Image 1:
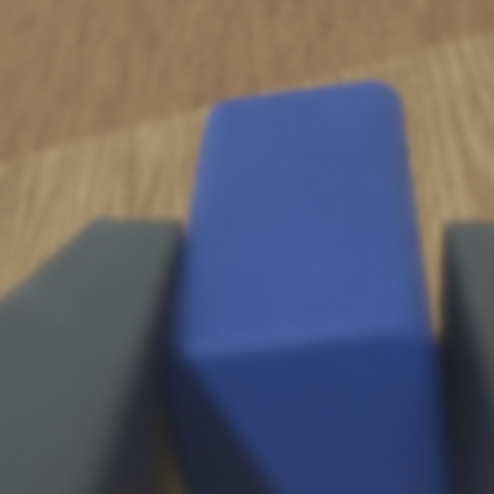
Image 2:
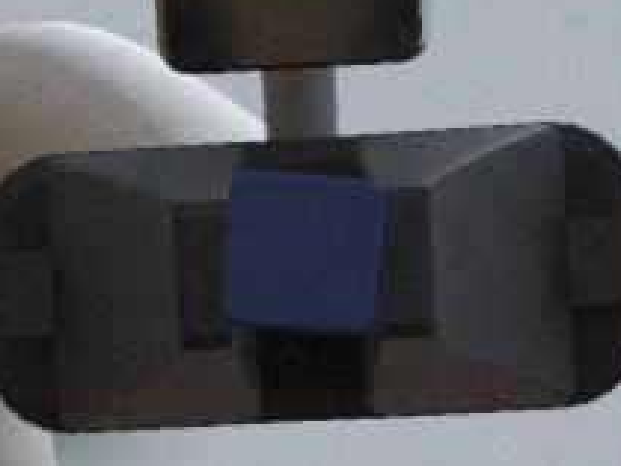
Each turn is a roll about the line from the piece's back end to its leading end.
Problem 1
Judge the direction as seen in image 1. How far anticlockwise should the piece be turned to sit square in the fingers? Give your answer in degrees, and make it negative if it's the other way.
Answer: -9
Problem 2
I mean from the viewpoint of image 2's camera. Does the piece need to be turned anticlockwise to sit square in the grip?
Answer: yes
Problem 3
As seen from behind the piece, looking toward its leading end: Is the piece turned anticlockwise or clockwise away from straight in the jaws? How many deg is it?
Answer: anticlockwise, 9°
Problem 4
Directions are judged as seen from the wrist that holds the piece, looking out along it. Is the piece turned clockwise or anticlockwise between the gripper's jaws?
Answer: anticlockwise
